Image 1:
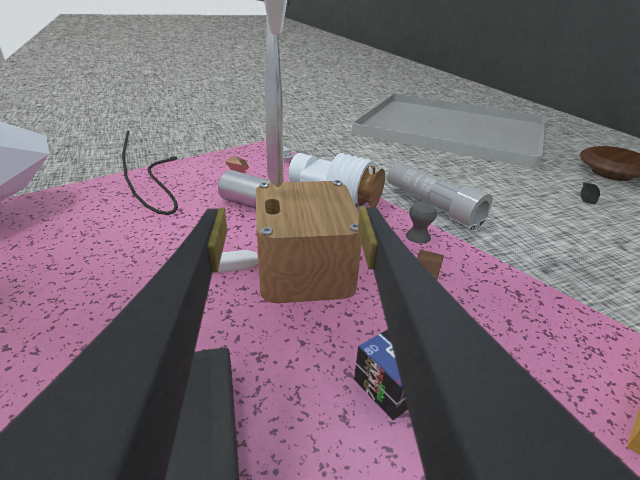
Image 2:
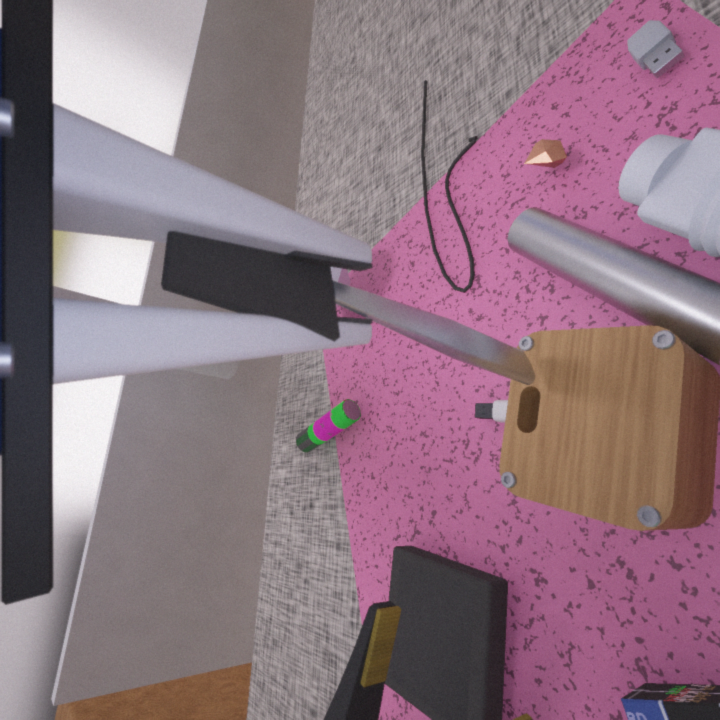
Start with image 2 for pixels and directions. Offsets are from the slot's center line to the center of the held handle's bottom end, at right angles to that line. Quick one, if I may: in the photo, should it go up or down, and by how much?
Down, 15.0 mm

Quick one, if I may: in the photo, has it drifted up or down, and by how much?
Up, 15.0 mm

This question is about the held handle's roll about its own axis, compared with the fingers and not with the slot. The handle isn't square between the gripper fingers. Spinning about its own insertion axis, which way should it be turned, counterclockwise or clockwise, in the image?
clockwise

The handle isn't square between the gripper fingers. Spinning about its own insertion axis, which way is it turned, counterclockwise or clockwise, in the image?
counterclockwise

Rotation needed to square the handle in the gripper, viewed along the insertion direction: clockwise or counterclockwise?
Clockwise

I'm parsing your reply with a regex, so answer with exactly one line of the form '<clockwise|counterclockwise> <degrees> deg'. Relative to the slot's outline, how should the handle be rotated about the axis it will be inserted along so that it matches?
clockwise 28 deg

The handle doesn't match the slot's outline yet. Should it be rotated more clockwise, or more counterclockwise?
It should be rotated more clockwise.

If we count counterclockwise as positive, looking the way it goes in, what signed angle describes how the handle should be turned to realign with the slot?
-28°
